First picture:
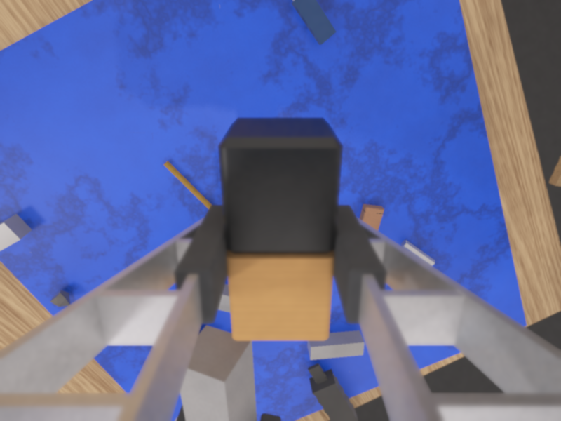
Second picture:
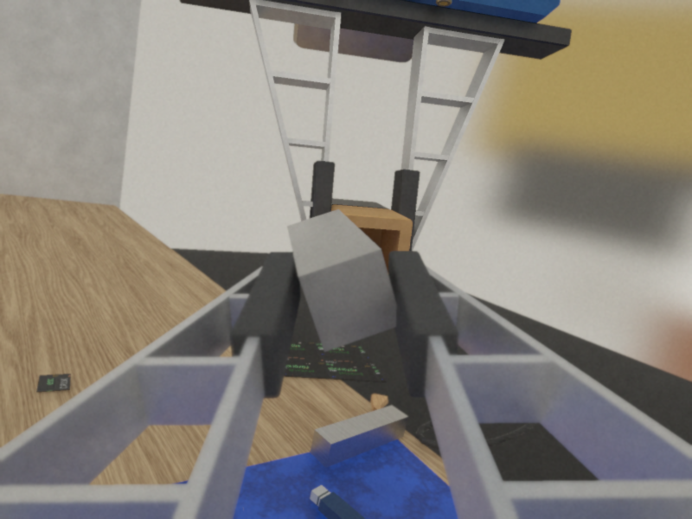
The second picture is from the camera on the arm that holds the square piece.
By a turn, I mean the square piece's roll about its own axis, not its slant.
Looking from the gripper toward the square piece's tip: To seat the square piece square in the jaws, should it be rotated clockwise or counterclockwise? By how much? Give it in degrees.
clockwise, 16°
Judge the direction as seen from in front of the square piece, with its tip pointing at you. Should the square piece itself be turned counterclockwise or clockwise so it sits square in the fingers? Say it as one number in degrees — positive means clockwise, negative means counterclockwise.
-16
